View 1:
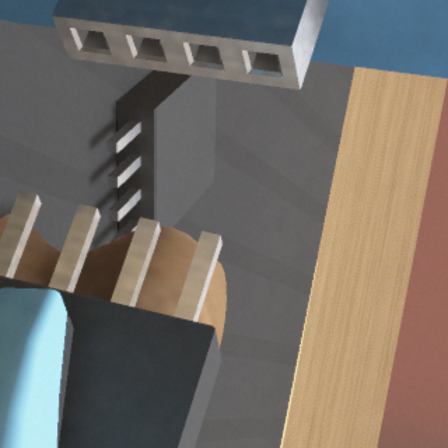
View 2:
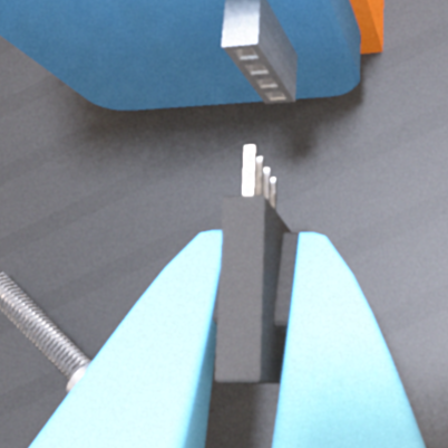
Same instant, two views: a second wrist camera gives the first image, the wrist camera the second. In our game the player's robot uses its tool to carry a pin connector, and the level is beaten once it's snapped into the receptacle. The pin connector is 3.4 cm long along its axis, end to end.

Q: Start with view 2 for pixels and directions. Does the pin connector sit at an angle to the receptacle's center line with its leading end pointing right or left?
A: left

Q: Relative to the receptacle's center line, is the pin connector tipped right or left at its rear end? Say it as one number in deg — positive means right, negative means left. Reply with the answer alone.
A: 2

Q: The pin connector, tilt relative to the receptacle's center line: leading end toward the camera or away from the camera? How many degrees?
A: 1° away

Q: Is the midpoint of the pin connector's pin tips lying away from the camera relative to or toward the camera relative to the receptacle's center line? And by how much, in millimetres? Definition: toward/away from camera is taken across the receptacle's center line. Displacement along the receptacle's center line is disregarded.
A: 0.4 mm toward

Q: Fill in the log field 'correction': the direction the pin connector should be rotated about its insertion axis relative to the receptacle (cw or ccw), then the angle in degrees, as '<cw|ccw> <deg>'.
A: ccw 6

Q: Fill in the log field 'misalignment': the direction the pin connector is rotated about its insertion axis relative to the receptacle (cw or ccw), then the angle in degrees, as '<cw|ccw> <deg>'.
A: cw 6

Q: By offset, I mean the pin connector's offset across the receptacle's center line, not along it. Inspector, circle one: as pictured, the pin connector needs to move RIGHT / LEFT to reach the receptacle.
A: Left

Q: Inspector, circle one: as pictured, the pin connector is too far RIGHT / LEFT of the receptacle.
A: Right
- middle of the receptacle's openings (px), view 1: (175, 52)
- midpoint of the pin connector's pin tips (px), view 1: (119, 217)
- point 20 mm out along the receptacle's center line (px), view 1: (97, 258)
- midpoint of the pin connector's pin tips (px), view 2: (262, 164)
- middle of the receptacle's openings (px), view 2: (261, 76)
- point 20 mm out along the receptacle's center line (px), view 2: (254, 191)
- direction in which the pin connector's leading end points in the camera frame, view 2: [0.00, -0.97, 0.25]
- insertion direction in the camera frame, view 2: [0.03, -0.97, 0.24]
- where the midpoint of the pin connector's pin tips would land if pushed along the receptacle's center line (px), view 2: (267, 75)
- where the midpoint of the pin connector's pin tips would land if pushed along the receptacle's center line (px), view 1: (178, 60)

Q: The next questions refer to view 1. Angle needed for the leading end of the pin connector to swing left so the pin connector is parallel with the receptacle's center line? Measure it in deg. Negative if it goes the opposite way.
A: -1
